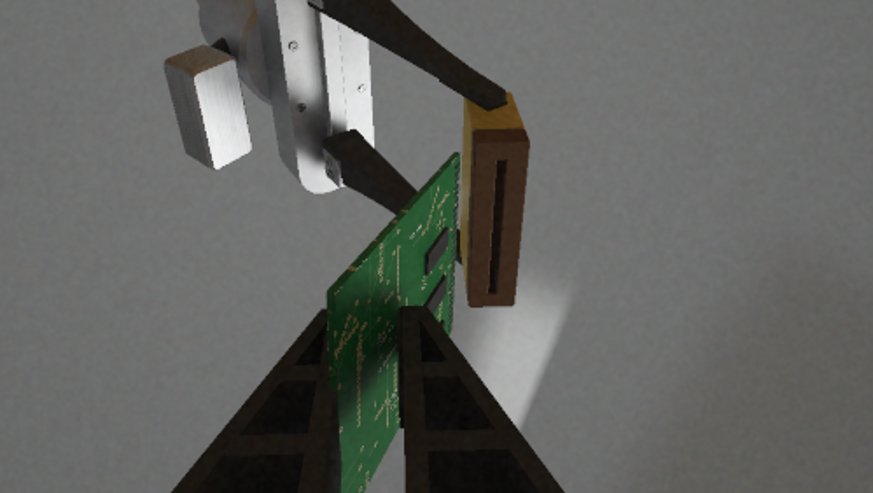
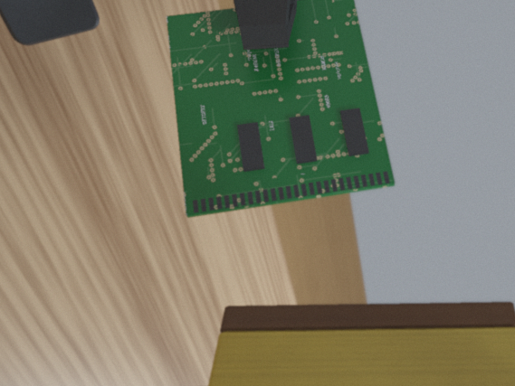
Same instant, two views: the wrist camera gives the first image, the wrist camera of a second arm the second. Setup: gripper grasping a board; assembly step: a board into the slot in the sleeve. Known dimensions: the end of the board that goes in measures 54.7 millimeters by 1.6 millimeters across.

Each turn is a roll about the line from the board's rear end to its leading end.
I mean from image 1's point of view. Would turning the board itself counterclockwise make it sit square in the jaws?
Yes

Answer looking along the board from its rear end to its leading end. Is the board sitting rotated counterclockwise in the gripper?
No
